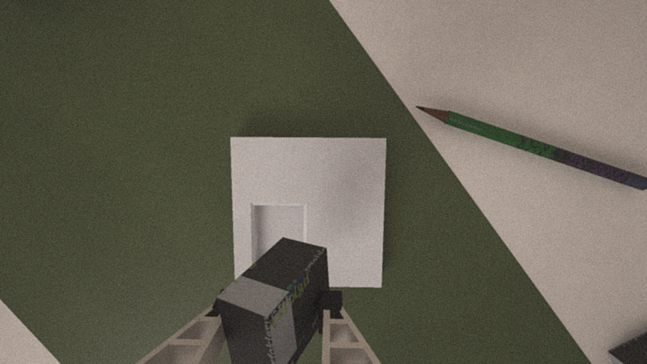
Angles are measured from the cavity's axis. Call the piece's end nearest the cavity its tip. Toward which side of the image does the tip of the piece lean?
Right
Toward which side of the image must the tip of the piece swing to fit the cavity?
Left
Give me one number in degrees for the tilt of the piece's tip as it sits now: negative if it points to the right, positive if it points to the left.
-20.1°
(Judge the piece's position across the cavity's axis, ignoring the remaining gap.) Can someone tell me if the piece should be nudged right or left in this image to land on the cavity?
It should be nudged left.
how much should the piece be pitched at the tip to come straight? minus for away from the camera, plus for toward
-23.8°
